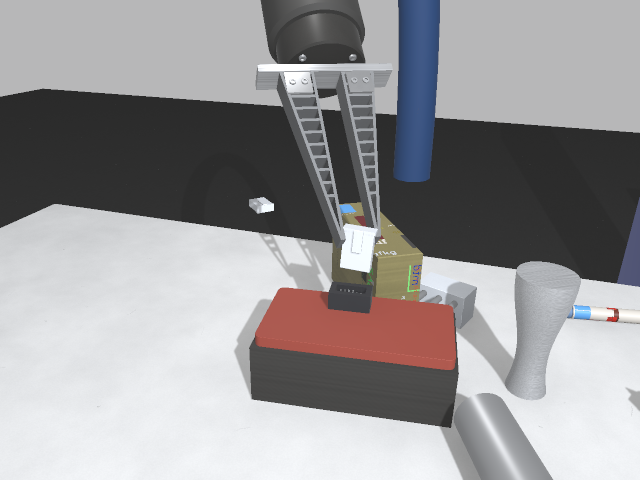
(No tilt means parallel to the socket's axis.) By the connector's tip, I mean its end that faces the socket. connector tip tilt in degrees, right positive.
-4

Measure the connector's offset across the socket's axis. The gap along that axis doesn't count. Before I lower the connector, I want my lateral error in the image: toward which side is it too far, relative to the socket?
The right.

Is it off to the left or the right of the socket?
right

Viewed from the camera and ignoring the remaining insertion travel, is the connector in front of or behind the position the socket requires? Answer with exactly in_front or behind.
behind

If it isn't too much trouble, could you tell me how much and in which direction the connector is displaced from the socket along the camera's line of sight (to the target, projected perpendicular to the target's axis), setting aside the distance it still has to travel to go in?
7.3 mm away from the camera

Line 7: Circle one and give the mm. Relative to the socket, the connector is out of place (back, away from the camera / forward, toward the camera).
Back, away from the camera, 7.3 mm

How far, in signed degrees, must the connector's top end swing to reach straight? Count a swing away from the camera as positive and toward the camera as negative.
-4°

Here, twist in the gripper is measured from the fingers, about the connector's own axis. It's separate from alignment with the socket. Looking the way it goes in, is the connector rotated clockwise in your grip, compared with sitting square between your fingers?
Yes
